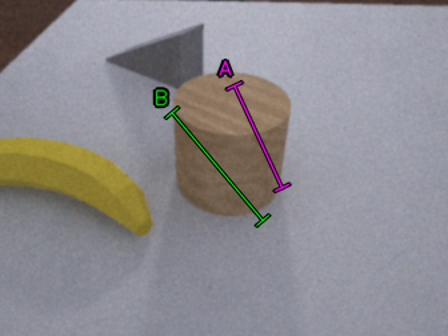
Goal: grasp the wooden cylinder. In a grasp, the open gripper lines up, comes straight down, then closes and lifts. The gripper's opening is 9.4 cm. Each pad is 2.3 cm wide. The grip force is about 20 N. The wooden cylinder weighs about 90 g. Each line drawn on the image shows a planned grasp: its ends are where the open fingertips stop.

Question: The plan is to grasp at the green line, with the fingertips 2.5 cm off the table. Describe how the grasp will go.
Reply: It's held firmly, and lifts cleanly.
